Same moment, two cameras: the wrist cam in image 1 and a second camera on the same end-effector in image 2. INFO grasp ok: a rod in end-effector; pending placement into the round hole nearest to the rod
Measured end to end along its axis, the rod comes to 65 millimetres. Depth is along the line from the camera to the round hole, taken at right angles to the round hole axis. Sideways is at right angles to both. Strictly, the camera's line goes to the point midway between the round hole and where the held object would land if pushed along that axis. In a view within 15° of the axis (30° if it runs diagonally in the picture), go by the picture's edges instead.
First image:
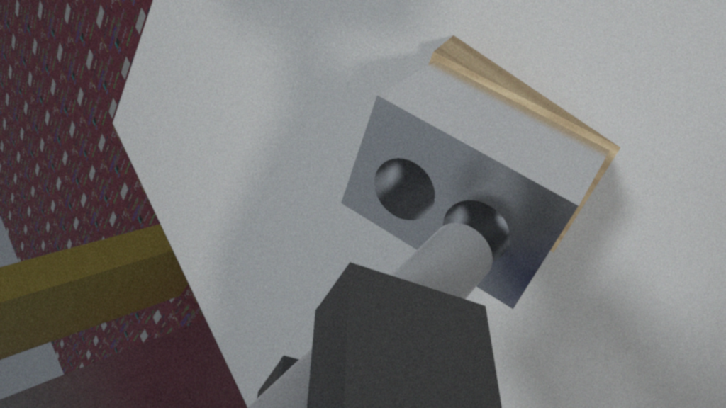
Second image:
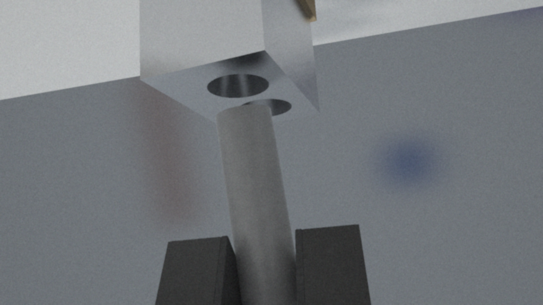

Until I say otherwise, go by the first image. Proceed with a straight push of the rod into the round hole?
Not yet. Tilt the rod's tail end 3° right and 4° closer to the camera, pivoting on its leading end. Move the rod 0.9 mm closer to the camera. Then push it straight in.
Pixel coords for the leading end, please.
[462, 251]
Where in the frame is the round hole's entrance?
[475, 232]
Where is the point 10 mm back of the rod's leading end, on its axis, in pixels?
[439, 275]
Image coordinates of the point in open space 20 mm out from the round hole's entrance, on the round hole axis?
[438, 277]
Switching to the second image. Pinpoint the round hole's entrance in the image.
[238, 86]
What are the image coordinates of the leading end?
[243, 113]
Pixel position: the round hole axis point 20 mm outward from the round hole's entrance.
[243, 165]
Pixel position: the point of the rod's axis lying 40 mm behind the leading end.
[269, 282]
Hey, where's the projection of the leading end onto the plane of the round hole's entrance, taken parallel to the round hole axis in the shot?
[241, 85]
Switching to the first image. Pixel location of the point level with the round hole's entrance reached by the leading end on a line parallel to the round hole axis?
[475, 236]
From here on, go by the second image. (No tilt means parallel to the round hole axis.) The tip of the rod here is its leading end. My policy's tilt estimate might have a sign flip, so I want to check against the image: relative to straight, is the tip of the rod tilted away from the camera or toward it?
The tip is tilted toward the camera.
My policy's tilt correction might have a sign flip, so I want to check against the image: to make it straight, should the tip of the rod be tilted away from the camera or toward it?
The tip should be tilted away from the camera.
